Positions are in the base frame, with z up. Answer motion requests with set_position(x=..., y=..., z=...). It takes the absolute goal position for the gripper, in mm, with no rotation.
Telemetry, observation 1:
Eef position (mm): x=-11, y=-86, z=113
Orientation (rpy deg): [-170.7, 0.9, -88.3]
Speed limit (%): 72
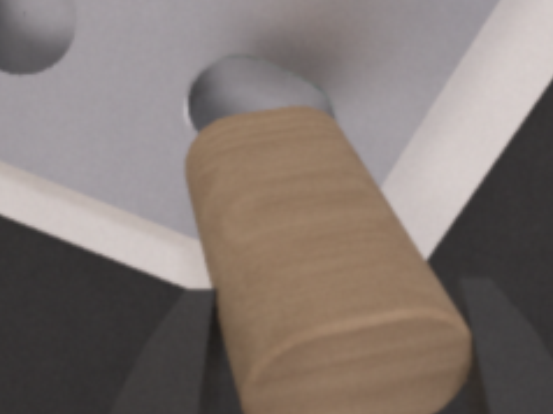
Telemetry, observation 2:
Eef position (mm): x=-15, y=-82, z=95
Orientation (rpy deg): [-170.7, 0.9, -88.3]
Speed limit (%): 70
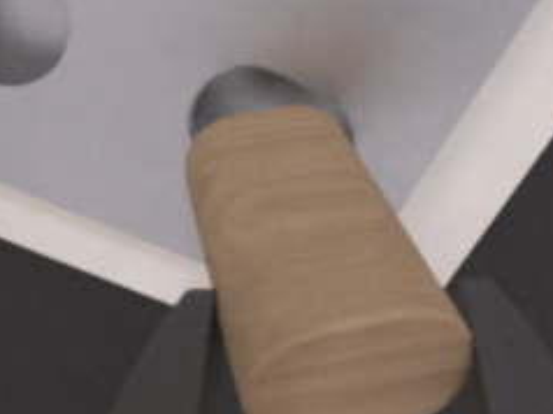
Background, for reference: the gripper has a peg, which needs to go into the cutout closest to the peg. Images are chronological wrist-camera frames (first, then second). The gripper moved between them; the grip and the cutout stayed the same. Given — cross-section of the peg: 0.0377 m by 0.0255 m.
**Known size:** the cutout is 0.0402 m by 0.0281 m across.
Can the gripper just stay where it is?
set_position(x=-15, y=-82, z=95)
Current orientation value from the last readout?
[-170.7, 0.9, -88.3]
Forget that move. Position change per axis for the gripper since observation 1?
x=-4, y=4, z=-18
